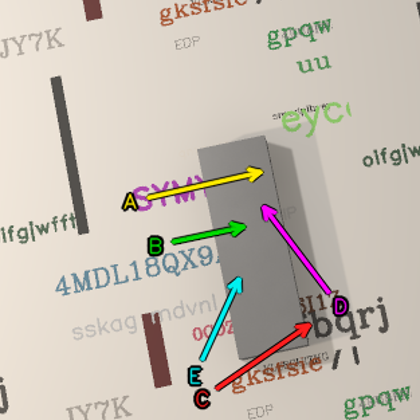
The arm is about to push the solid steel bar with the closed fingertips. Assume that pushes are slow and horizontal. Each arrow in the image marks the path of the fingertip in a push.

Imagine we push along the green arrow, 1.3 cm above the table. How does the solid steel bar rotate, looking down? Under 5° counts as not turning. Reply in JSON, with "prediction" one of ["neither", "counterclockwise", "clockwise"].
{"prediction": "clockwise"}
